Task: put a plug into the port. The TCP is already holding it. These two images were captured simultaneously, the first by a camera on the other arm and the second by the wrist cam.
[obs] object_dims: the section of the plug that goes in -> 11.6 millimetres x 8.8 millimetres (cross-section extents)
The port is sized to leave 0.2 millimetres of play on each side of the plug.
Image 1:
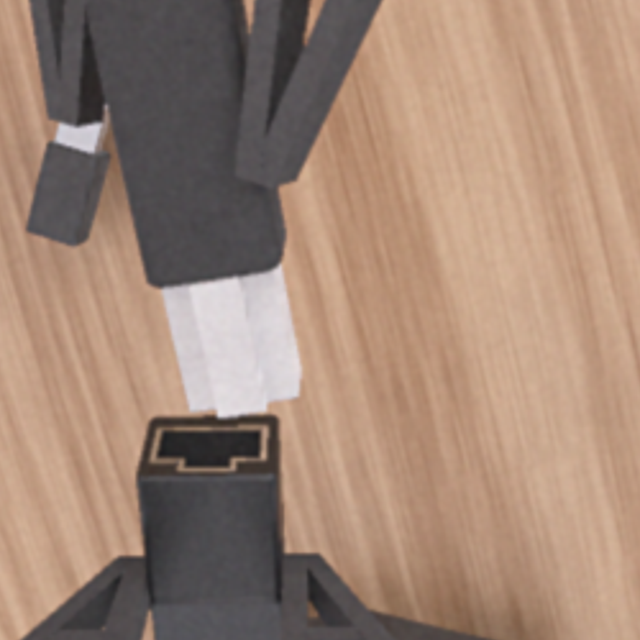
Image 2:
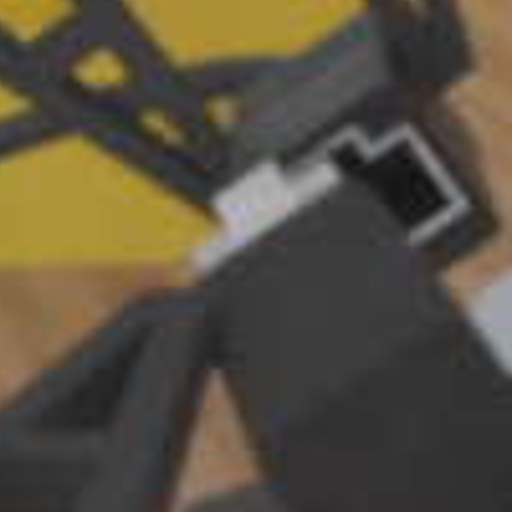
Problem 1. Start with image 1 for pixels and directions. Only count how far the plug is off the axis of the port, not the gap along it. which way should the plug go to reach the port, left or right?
left
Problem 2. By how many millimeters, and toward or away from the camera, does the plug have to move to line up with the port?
5 mm away from the camera.
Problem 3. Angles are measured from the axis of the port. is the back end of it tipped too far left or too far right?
left
